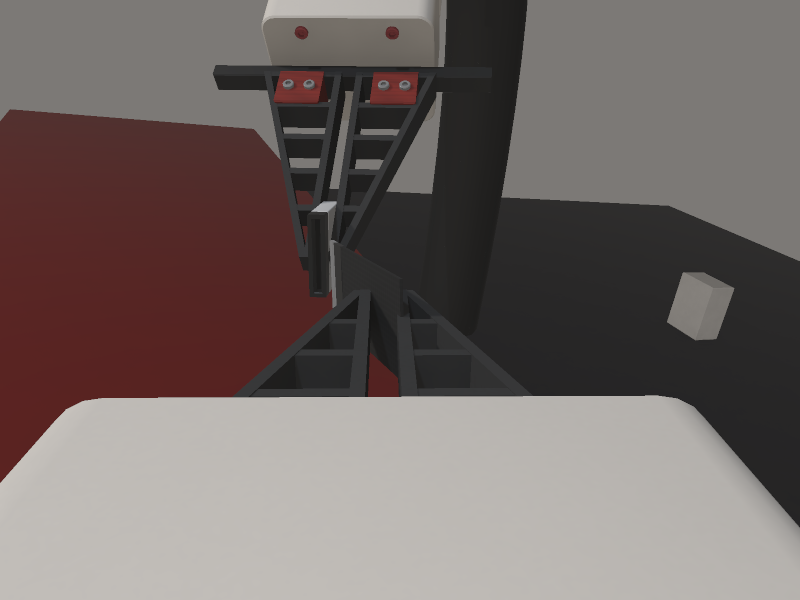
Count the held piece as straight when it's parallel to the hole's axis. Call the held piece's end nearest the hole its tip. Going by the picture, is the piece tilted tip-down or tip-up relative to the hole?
tip-down

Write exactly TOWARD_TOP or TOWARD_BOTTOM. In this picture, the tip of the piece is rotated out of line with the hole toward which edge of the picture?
TOWARD_BOTTOM

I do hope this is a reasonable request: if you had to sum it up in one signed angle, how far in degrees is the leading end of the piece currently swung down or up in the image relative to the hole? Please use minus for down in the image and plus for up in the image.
-2.7°

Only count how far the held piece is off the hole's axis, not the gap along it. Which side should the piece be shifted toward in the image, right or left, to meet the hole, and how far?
Left, 10 mm

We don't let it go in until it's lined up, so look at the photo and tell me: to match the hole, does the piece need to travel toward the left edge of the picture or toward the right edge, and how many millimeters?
Toward the left edge, 10 mm

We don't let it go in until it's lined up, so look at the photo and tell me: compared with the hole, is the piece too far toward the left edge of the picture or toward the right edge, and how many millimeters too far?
Toward the right edge, 10 mm

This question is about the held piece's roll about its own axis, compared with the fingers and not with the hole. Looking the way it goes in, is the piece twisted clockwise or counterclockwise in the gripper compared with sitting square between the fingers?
It's twisted counterclockwise in the gripper.

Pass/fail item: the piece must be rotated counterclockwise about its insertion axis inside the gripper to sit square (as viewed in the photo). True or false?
False

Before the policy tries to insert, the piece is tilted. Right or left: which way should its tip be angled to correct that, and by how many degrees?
Right, 27.0 degrees
